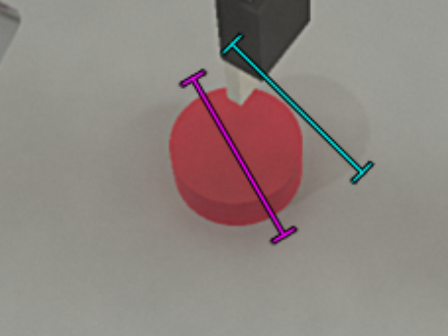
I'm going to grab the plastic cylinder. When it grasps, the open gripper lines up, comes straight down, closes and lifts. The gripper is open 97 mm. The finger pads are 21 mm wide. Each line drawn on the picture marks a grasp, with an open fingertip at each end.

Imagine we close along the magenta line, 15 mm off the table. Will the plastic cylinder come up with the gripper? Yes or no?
Yes
